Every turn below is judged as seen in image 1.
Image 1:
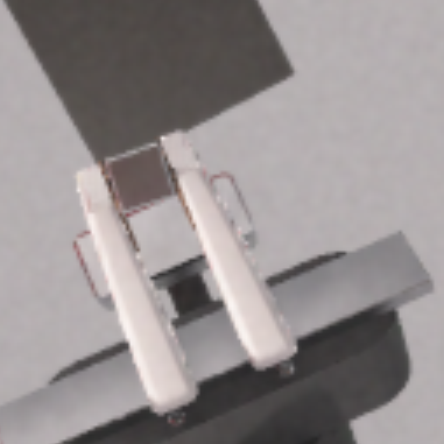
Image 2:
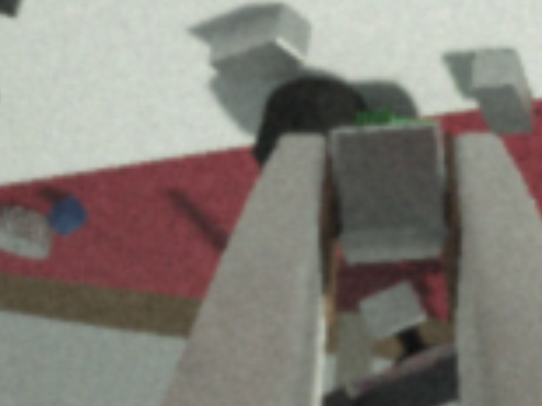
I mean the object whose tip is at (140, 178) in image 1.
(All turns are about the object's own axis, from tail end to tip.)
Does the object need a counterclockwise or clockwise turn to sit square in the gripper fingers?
Counterclockwise
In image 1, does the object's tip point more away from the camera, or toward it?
Toward
